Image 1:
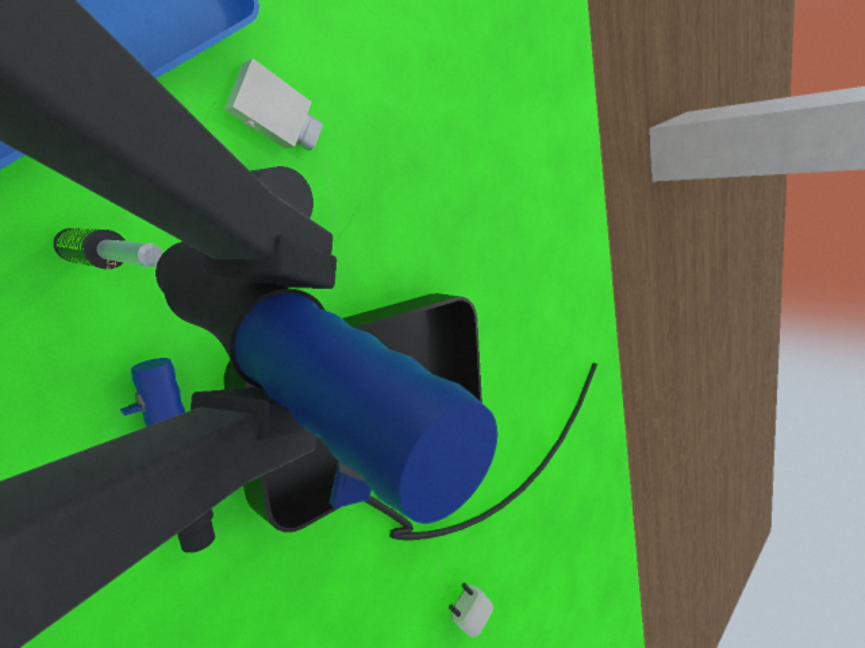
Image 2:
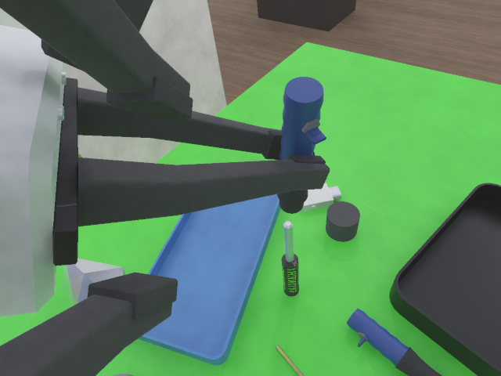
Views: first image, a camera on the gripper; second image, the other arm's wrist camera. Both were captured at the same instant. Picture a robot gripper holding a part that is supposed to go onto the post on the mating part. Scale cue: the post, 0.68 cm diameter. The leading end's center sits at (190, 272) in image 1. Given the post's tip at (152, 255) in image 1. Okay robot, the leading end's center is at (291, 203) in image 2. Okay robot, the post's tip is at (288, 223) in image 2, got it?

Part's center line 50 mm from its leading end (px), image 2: (296, 156)
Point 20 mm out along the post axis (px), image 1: (177, 258)
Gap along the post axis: 24.9 mm
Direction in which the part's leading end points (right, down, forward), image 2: [0.04, 0.54, 0.84]
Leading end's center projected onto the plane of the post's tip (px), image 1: (157, 266)
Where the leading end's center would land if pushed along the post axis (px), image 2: (292, 225)

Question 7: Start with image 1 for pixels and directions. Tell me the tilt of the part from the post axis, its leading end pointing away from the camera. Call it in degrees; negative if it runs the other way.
0.4

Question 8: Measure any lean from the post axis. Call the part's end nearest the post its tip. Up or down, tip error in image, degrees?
Up 10.6°

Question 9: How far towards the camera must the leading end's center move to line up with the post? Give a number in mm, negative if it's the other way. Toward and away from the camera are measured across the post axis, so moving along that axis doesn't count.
1.7

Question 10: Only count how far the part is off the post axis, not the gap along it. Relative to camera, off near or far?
Far

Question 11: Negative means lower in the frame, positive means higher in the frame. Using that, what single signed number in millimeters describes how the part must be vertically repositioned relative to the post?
+2.9 mm
